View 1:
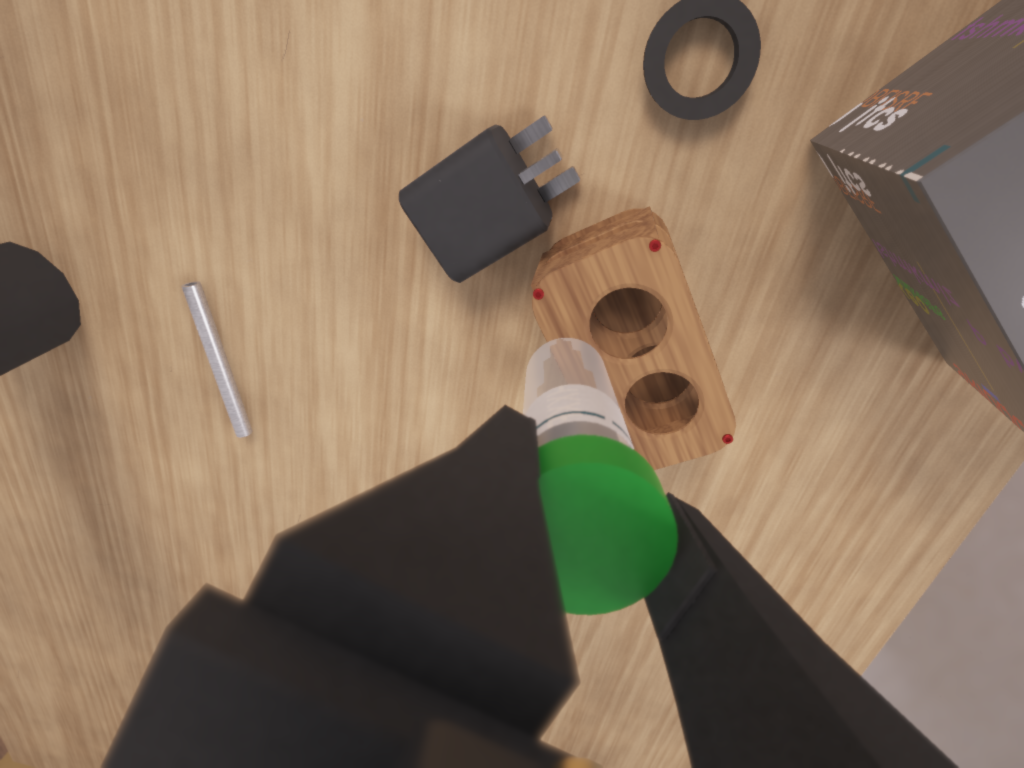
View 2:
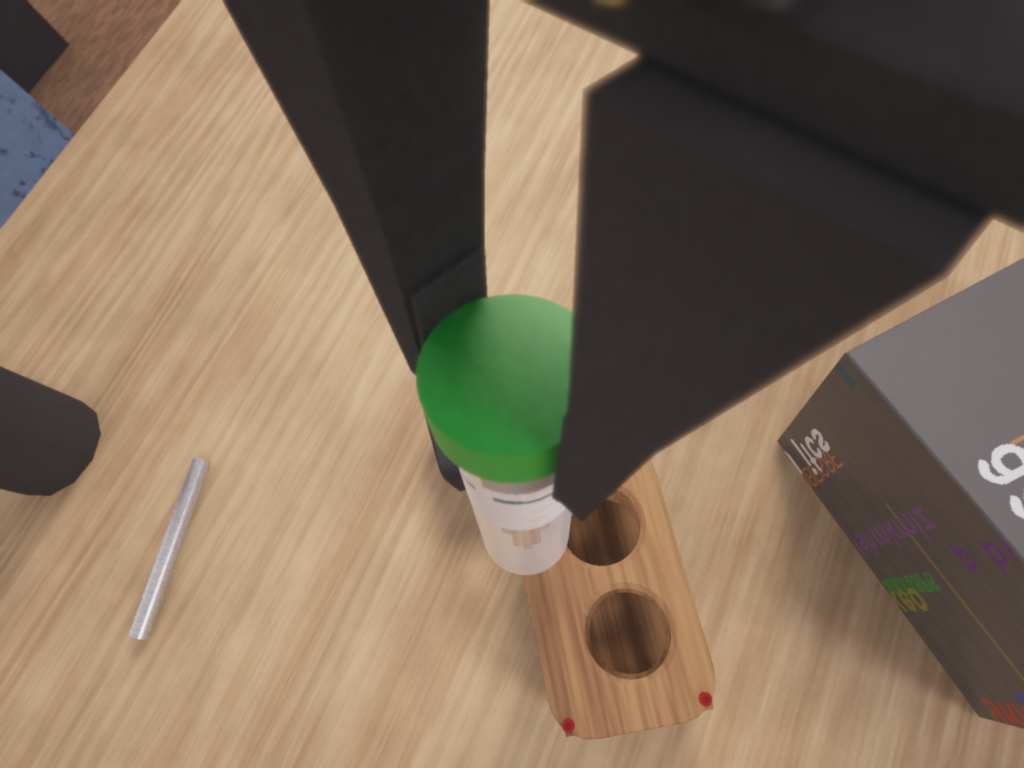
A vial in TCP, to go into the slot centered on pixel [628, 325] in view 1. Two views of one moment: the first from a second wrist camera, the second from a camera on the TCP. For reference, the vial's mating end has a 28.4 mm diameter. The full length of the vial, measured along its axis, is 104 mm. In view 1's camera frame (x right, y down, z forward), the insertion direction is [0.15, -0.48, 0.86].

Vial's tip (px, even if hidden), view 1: x=565, y=375
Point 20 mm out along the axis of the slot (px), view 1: x=629, y=347
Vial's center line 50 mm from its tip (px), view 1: x=572, y=431
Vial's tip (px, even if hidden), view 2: x=525, y=532
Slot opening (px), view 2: x=599, y=524
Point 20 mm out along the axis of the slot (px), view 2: x=596, y=514
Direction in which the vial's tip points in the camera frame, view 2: [0.05, 0.49, 0.87]
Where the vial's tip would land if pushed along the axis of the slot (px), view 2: x=536, y=541
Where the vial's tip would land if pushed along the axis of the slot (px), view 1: x=569, y=349
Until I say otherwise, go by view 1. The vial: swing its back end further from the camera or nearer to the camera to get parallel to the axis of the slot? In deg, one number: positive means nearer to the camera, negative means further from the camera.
-9
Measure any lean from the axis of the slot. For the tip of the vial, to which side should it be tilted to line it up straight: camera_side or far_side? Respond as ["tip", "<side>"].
["tip", "camera_side"]
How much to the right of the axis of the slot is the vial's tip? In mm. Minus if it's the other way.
-21.7
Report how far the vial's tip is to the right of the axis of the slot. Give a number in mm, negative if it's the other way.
-21.7
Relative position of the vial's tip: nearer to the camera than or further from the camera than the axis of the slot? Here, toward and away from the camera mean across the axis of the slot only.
Further
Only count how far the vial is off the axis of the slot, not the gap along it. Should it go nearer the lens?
Yes
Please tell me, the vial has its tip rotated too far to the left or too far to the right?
Too far to the left.
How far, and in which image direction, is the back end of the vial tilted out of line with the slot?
6° to the right
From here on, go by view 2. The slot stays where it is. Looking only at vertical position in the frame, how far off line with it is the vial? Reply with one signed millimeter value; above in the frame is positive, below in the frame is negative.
-5.4 mm
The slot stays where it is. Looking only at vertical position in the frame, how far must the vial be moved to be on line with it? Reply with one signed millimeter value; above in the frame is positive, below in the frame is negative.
+5.4 mm
